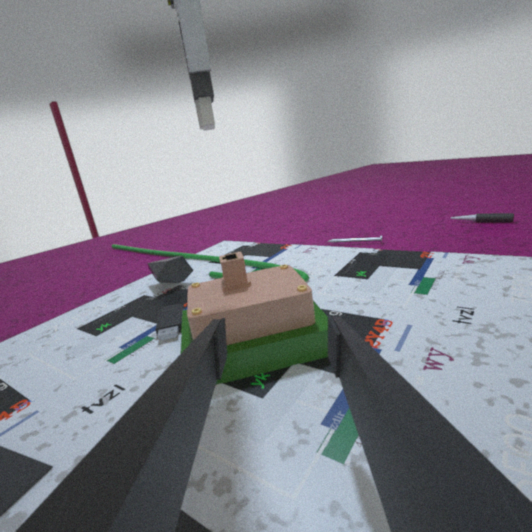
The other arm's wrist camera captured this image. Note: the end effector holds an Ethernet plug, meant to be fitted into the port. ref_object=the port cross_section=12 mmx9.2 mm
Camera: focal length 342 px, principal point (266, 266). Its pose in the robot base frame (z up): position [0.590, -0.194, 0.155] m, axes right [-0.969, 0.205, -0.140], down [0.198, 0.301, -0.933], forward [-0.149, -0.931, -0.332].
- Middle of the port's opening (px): (231, 256)
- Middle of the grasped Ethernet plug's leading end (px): (209, 127)
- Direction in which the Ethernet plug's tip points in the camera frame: [0.16, 0.97, 0.16]
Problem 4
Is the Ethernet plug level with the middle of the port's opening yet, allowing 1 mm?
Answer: No
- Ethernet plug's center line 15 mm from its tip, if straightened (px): (204, 99)
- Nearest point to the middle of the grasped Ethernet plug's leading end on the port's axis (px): (207, 127)
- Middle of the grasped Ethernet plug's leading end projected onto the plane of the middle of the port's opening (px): (232, 255)
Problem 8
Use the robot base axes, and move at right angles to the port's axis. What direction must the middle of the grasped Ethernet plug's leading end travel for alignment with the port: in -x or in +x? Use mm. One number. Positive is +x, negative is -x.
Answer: 1.3
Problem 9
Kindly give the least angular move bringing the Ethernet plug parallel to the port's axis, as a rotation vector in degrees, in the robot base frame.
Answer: [-10, 1, 0]
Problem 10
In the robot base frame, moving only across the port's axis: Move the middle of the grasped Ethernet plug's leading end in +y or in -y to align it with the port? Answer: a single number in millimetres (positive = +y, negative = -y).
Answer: 2.6
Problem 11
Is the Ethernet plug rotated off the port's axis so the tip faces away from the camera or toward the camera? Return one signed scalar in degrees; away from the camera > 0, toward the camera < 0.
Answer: -10
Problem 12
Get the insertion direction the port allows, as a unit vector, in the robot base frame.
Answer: [0.00, 0.00, -1.00]
